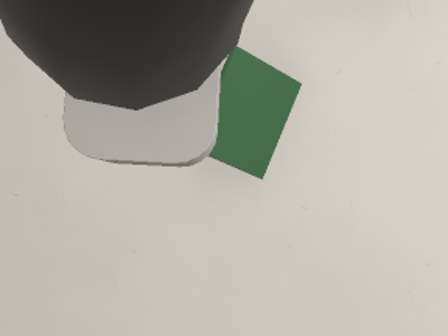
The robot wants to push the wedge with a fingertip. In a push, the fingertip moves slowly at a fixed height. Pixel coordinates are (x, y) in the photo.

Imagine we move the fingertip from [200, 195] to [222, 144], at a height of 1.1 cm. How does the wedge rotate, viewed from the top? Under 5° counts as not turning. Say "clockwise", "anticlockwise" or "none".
none
